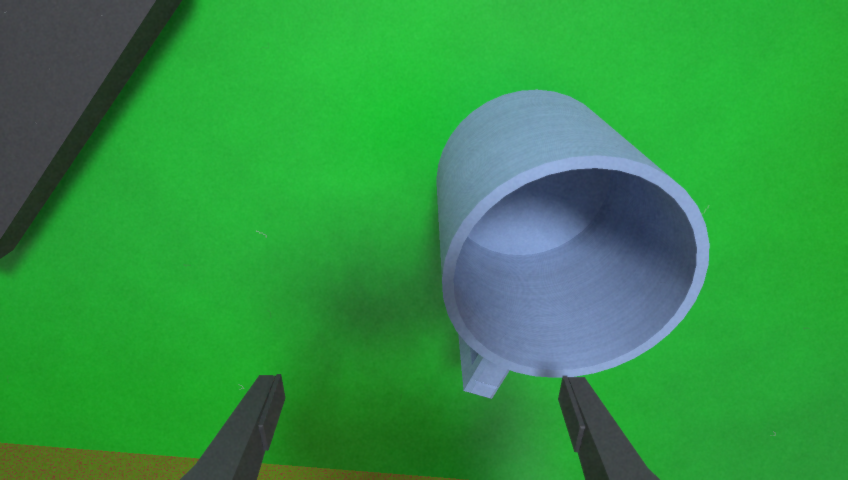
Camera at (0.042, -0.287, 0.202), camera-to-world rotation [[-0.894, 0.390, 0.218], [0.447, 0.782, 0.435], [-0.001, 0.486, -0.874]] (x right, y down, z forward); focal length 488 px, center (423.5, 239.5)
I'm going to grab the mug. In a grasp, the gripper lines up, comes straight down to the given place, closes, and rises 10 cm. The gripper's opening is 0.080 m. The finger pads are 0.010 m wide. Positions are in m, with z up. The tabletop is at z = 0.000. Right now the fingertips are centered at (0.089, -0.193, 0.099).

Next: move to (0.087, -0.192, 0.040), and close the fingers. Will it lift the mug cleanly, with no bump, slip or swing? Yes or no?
Yes

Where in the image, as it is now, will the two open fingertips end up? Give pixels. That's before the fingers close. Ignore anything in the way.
(329, 271) and (531, 273)
